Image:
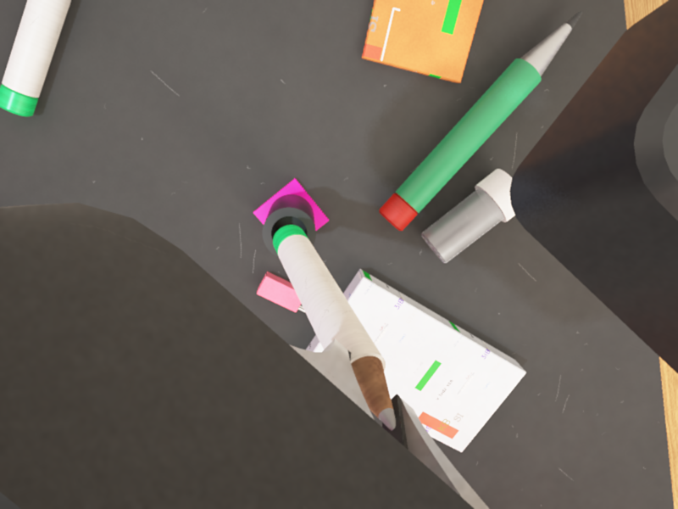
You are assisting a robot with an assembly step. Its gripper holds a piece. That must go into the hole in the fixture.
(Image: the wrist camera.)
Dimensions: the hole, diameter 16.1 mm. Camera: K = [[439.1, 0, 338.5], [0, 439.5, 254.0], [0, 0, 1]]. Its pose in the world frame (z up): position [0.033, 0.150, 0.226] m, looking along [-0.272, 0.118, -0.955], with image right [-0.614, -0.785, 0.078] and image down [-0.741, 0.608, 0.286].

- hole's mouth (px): (289, 233)
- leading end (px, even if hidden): (288, 238)
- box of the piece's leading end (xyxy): [274, 226, 302, 251]
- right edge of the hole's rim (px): (307, 233)
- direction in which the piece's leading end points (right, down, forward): [-0.35, -0.49, 0.80]

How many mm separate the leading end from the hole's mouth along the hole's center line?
Unclear from nearly end-on: about 0 to 19 mm. A look from the side would help.
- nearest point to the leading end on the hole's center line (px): (288, 238)
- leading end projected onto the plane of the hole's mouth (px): (289, 233)

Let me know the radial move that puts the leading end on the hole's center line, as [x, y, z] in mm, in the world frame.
[0.0, 0.0, 0.0]

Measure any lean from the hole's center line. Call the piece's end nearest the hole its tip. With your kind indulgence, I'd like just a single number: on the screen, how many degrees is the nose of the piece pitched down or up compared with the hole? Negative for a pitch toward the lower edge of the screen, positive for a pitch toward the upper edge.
+14°

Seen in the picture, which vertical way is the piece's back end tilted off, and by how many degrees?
Down, 14°

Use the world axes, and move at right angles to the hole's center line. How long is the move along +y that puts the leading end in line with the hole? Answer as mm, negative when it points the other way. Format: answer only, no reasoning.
0

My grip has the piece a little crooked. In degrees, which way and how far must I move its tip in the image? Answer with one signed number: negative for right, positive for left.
-16°

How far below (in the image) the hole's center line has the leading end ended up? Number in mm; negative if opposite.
0

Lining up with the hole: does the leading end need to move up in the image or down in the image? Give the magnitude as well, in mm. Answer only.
0 mm
